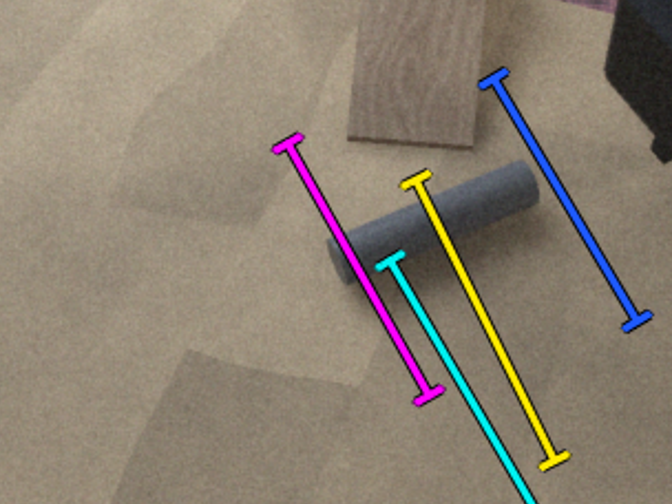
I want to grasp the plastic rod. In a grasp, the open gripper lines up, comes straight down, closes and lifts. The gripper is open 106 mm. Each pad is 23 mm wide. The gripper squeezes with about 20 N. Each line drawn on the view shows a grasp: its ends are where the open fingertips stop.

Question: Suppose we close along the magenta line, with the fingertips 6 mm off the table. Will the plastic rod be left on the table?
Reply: No.
